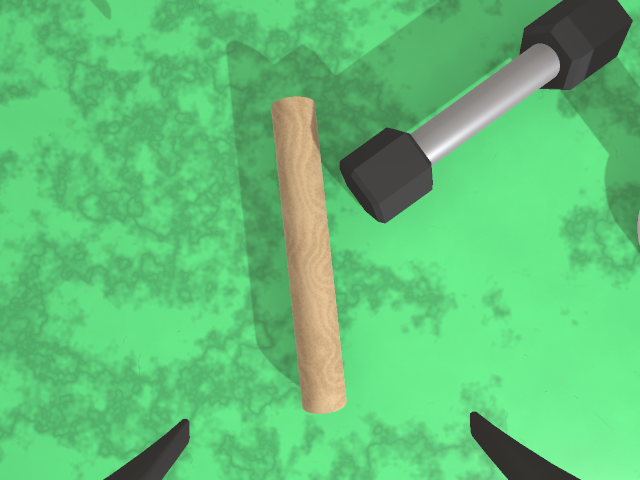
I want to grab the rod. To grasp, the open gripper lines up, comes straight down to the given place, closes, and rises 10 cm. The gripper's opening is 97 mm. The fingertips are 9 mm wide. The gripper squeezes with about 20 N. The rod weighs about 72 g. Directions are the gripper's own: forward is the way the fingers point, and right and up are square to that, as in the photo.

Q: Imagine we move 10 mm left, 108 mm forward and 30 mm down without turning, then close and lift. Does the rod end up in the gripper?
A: Yes.

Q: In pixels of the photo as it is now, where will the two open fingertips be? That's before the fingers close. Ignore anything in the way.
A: (235, 395) and (388, 391)

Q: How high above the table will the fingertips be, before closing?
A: 16 mm
